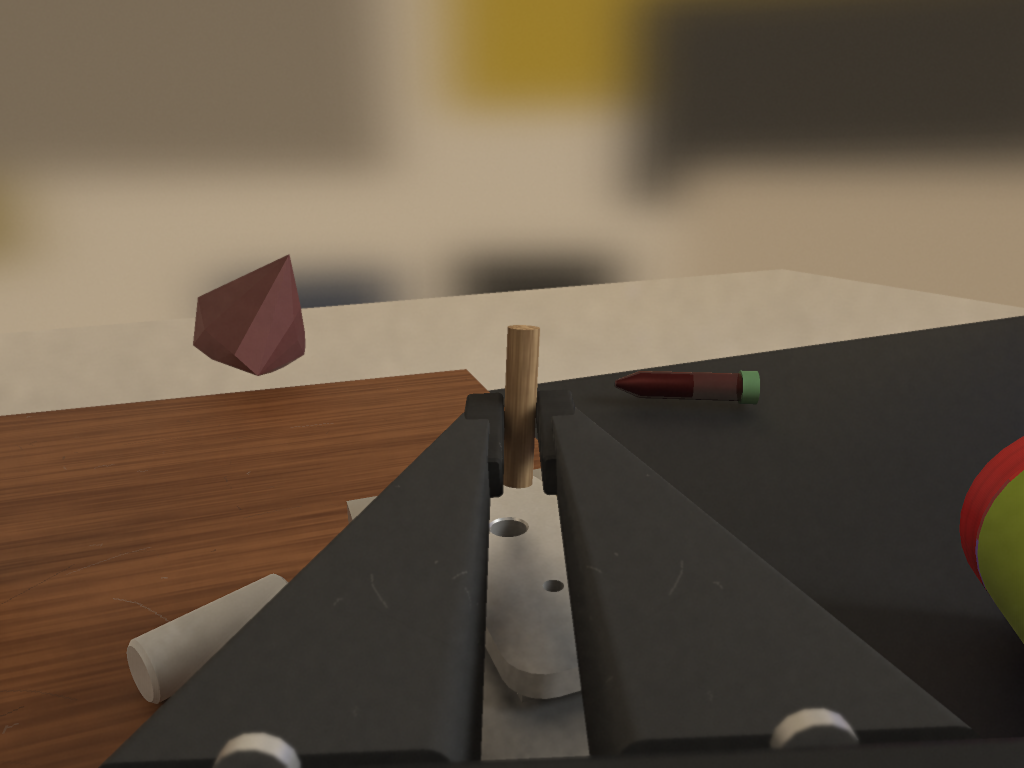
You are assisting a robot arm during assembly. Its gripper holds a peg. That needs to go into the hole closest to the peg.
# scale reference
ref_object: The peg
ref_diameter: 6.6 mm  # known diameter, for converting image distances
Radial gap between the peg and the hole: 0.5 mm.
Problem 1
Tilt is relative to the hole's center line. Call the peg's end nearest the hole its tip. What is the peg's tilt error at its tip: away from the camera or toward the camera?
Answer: The tip is off by 4° toward the camera.
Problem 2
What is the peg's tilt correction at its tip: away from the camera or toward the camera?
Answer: The tip needs 4° away from the camera.
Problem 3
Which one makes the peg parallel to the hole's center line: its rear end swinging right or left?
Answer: Left
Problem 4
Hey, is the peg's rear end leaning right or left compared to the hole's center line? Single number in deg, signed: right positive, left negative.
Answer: +3
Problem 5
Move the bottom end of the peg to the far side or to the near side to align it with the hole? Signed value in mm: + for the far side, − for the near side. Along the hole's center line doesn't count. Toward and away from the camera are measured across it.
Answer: -6.0
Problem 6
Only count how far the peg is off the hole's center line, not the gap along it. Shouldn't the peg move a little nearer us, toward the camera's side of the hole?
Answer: Yes
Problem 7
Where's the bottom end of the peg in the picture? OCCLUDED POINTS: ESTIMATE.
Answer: (517, 482)
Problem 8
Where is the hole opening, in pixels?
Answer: (508, 526)
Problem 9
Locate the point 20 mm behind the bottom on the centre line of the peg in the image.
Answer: (521, 391)
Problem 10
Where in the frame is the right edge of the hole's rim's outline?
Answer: (526, 526)
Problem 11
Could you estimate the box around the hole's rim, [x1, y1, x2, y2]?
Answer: [490, 518, 526, 536]
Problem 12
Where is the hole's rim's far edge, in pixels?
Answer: (508, 518)
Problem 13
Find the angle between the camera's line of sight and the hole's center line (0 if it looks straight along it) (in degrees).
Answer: 61
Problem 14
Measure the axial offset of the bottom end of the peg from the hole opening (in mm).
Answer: 7.3
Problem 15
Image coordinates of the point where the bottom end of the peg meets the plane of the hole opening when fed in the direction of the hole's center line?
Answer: (517, 513)
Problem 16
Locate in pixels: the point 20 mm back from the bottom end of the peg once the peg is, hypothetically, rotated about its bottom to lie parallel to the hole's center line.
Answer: (516, 393)
